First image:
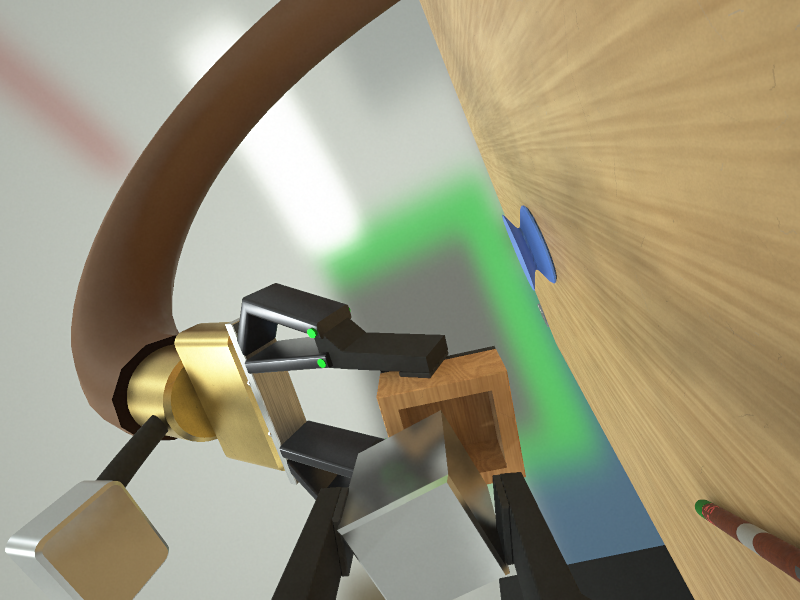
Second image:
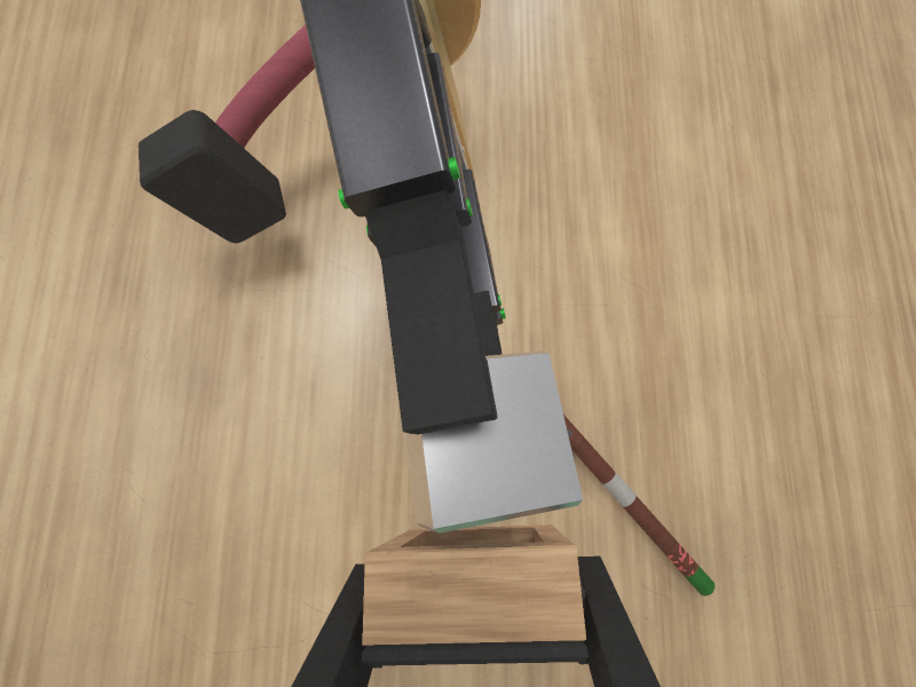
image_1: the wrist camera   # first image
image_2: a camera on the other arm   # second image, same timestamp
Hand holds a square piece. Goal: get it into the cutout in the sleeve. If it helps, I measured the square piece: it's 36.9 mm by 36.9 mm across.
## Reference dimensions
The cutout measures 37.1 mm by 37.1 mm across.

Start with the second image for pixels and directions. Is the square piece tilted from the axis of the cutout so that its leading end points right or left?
Right
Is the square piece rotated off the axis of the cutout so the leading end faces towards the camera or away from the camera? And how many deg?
0 degrees
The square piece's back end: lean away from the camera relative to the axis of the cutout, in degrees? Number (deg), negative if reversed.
0
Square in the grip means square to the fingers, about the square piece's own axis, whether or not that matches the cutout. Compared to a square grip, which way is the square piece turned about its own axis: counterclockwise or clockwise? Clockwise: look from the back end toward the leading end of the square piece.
Counterclockwise
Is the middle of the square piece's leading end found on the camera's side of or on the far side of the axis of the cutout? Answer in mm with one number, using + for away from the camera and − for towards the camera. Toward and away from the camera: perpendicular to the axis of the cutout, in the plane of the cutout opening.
-14.5
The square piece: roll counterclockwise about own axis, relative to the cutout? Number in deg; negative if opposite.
17
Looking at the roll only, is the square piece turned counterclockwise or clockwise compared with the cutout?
Counterclockwise
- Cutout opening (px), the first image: (454, 439)
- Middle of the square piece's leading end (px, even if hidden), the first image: (423, 468)
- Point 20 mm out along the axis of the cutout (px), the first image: (460, 476)
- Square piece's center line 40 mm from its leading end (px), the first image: (424, 554)
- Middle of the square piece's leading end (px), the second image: (491, 517)
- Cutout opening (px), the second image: (475, 535)
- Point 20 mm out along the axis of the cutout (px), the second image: (472, 466)
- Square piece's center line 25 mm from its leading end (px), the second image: (476, 424)
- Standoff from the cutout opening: 6.1 mm
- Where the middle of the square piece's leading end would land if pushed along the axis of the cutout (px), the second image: (492, 541)
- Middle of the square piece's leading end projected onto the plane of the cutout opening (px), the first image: (422, 457)
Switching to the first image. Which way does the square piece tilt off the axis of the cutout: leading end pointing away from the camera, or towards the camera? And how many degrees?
Away, 7 degrees
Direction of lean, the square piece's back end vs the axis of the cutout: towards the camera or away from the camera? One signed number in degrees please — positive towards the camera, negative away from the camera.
7
